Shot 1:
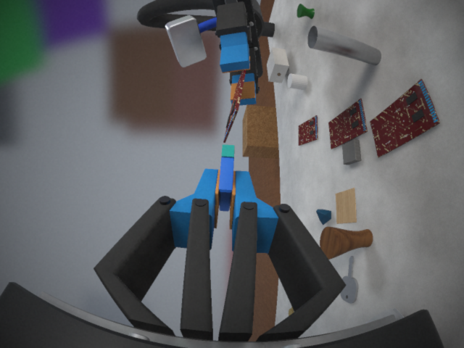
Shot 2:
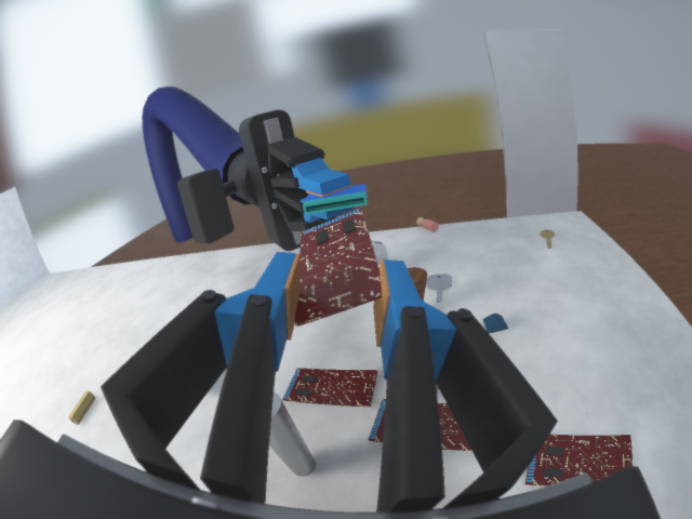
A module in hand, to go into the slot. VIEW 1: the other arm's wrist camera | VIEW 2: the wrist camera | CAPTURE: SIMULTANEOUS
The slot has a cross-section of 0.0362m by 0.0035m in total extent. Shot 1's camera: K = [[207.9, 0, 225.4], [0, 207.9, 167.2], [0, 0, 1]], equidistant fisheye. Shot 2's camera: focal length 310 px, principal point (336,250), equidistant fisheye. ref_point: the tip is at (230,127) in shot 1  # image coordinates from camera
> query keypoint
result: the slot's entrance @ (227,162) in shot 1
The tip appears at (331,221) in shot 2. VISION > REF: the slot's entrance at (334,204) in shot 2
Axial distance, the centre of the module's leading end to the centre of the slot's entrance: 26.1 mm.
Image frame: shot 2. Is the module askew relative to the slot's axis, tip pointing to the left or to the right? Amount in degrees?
Left, 8°
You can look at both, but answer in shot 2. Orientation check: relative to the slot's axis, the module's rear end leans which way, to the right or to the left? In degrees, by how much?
Right, 8°
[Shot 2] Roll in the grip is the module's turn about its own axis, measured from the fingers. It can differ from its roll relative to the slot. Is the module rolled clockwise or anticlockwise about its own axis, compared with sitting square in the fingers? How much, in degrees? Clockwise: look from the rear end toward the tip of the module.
Anticlockwise, 26°
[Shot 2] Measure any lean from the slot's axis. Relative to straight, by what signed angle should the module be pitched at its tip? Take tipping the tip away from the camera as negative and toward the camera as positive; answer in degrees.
-3°
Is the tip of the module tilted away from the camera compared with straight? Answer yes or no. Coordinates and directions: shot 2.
no
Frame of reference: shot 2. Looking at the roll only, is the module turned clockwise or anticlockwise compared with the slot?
Anticlockwise
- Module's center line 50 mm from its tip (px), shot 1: (239,86)
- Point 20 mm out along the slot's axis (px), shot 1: (229,135)
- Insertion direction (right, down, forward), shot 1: [-0.06, 0.90, -0.44]
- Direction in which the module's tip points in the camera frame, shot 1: [-0.16, 0.83, -0.53]
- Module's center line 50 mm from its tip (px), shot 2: (336,279)
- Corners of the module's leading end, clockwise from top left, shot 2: (301,232), (360,207), (361,210), (302,234)
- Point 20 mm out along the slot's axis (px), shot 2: (331,216)
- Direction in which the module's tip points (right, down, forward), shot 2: [-0.06, -0.53, 0.84]
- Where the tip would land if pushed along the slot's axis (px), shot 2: (335,205)
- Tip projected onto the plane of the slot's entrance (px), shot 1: (227,162)
